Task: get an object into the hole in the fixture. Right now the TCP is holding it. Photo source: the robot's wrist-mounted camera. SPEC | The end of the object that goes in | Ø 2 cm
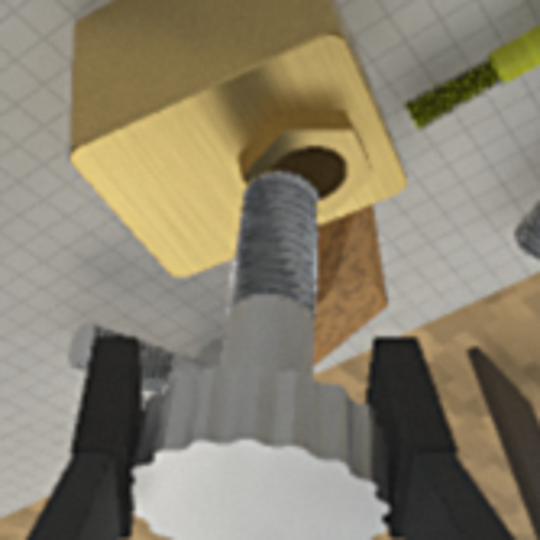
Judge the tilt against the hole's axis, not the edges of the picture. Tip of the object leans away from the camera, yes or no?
Yes
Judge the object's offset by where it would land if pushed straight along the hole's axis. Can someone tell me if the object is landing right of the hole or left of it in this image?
It's landing left of it.
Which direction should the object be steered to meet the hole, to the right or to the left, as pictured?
It should be steered to the right.
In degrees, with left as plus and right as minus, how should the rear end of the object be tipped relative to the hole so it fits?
-11°
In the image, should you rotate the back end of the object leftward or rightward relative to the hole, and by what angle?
Rightward, 11°
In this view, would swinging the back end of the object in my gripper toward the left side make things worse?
Yes
